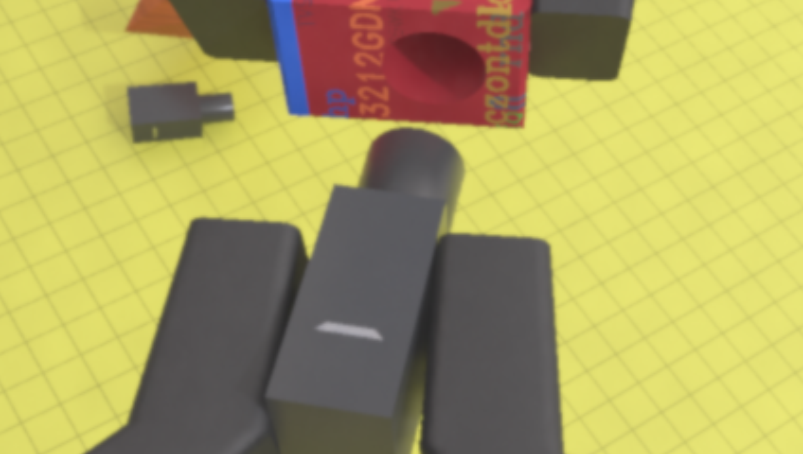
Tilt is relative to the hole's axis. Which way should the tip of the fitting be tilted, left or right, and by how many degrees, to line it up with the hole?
Left, 6 degrees
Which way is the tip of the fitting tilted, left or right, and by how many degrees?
Right, 6 degrees
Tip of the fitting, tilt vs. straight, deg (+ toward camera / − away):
-2°
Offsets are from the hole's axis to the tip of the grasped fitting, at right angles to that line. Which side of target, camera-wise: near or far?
Far.
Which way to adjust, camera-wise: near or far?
Near.
